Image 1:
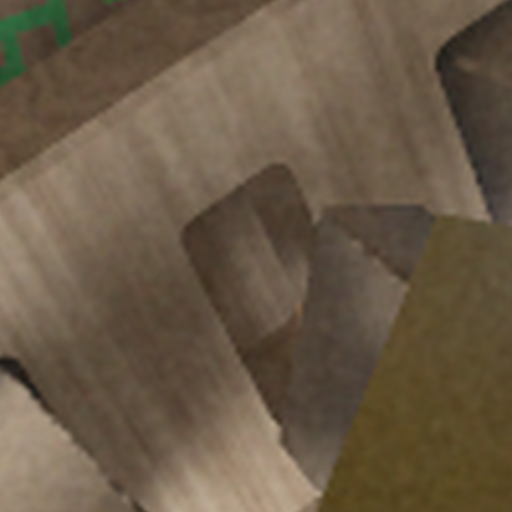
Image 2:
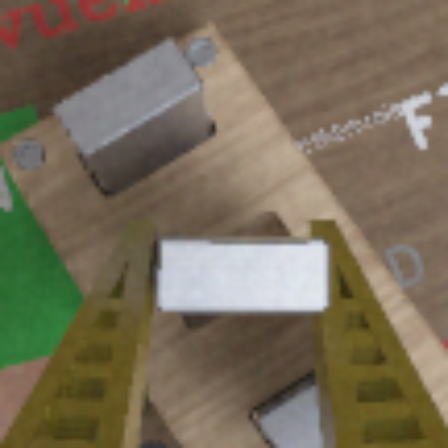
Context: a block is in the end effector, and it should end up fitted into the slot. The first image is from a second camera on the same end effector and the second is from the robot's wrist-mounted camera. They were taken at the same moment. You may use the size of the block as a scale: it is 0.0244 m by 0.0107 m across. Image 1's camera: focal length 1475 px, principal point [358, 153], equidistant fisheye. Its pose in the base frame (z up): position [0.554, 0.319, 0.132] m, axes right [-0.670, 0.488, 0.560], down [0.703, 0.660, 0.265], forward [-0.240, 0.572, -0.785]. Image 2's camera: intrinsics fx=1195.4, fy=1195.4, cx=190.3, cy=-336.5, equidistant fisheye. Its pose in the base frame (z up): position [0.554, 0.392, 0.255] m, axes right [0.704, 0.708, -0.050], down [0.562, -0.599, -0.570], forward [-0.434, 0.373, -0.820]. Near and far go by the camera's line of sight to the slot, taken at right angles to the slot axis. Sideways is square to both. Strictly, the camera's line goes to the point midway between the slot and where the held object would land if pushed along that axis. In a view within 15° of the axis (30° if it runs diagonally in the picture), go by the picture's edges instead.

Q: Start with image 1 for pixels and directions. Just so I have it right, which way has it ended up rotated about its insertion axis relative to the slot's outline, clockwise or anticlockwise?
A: Clockwise
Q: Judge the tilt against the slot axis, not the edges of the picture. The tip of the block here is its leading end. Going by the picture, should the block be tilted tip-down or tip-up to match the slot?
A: tip-down
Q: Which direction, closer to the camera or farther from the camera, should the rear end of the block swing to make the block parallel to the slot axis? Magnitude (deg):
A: farther, 4.5°
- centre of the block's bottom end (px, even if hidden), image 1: [348, 326]
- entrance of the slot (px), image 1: [281, 299]
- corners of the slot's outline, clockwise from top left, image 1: [174, 231], [284, 153], [376, 358], [279, 433]
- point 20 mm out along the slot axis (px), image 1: [400, 377]
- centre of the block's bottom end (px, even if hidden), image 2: [223, 264]
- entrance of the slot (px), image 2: [232, 270]
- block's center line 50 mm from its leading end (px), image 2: [242, 276]
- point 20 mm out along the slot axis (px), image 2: [230, 259]
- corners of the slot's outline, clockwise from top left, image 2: [155, 279], [272, 206], [310, 260], [191, 334]
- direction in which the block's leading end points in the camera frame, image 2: [-0.03, 0.45, 0.89]
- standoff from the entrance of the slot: 11.2 mm
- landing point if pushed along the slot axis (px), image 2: [225, 269]
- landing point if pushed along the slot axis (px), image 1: [284, 285]
